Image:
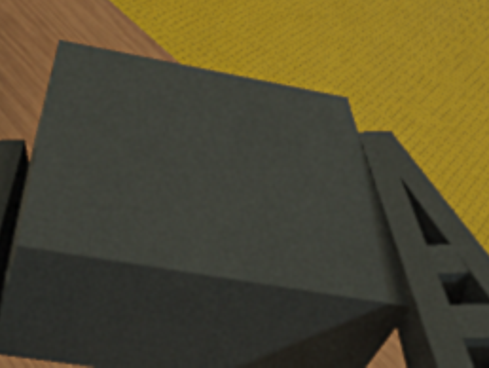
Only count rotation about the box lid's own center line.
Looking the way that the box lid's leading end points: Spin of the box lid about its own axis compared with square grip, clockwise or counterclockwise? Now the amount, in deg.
Clockwise, 17°
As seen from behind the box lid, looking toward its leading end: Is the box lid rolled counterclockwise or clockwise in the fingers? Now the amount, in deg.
Clockwise, 17°
